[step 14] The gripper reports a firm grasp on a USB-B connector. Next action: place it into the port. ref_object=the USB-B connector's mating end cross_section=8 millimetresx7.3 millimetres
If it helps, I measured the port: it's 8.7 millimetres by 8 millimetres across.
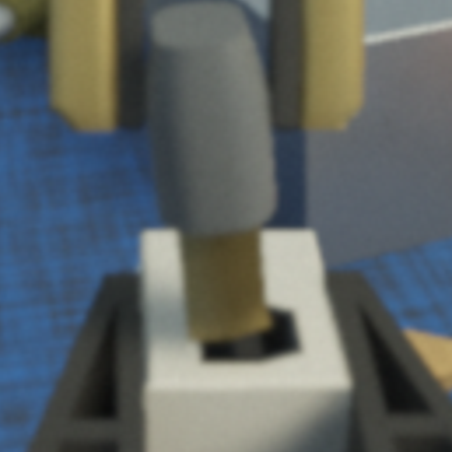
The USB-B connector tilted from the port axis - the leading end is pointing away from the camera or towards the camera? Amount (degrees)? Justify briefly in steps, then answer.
If it were straight, the USB-B connector would be seen about 57° from end-on
It's seen about 54° from end-on
Its tail end leans 57 - 54 = 3° towards the camera, so its leading end points away from the camera
Answer: away, 3 degrees
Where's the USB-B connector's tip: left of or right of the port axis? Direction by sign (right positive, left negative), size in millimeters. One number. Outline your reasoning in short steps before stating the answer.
Leading end at [226, 313], port at [248, 331]
Gap along the axis ≈ 2.3 mm
Pushed straight in, it lands at [225, 334]
Its miss has a component of 22.8 px left
Scale that way ≈ 10.92 px/mm
Offset = 22.8 / 10.92 = 2.1 mm
Answer: -2.1
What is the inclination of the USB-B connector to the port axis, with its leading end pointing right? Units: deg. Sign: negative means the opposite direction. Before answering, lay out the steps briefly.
Leading end at [226, 313]
20 mm back along its center line: [207, 120]
If it were straight, that would be at [233, 114]
The difference has a component of 25.2 px left
At about 11.8 px/mm, that's 25.2 / 11.8 = 2.1 mm
Its tail end leans asin(2.1 / 20) = 6° that way, so its leading end points right
Answer: 6
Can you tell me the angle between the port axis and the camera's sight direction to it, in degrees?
56 degrees
